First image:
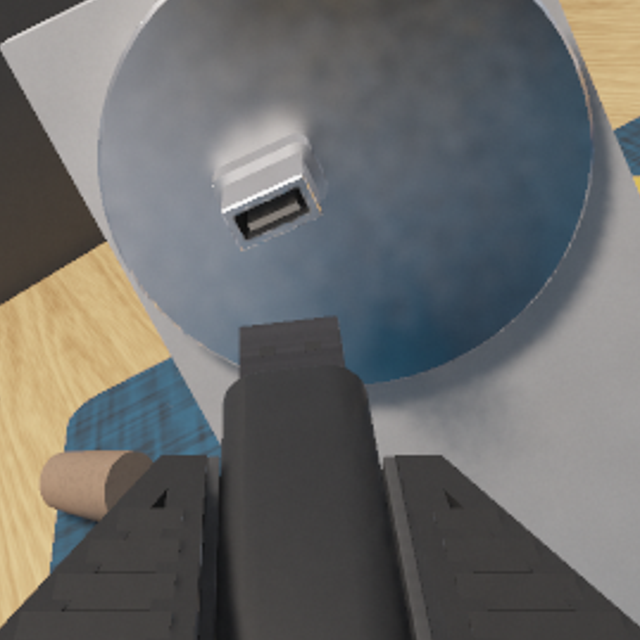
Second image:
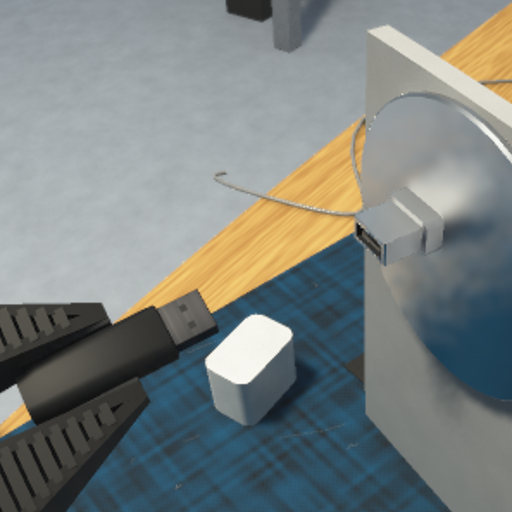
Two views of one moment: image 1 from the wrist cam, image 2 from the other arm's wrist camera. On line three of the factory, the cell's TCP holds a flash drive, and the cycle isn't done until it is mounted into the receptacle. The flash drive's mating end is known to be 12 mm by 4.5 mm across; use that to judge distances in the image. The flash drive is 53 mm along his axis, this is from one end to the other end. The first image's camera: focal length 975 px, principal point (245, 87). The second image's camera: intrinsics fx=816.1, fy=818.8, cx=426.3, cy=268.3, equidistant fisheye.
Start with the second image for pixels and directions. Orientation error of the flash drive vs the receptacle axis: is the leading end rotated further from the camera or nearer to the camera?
Nearer
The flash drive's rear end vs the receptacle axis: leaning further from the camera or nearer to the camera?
Further
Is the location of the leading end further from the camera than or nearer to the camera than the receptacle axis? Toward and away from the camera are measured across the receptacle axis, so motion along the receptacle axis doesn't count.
Nearer
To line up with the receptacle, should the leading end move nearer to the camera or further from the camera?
Further
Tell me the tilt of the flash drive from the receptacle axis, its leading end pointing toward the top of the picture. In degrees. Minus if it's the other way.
2.4
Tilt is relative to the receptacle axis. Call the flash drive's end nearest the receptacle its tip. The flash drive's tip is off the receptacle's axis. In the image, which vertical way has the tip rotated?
Up
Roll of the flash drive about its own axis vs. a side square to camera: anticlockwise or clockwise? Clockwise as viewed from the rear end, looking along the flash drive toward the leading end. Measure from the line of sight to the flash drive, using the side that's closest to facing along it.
Anticlockwise
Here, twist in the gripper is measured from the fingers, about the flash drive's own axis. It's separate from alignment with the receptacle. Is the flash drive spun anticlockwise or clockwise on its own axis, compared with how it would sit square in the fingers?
Anticlockwise
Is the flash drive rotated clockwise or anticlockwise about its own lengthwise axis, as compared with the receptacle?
Clockwise
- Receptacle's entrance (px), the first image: (271, 213)
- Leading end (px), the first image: (290, 335)
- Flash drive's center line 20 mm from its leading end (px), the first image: (298, 450)
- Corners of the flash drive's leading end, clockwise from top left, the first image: (238, 325), (337, 314), (341, 345), (243, 356)
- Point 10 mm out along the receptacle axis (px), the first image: (273, 235)
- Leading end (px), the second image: (208, 310)
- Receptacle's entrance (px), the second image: (368, 240)
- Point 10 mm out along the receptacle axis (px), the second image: (339, 253)
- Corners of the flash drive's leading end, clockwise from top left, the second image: (197, 288), (217, 325), (219, 332), (199, 296)
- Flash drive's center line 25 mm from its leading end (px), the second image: (121, 353)
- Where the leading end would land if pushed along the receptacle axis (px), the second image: (374, 237)
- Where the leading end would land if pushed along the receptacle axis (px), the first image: (277, 191)
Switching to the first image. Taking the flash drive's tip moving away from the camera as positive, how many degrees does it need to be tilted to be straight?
7.1°
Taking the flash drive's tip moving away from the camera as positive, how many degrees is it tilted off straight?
-7.1°
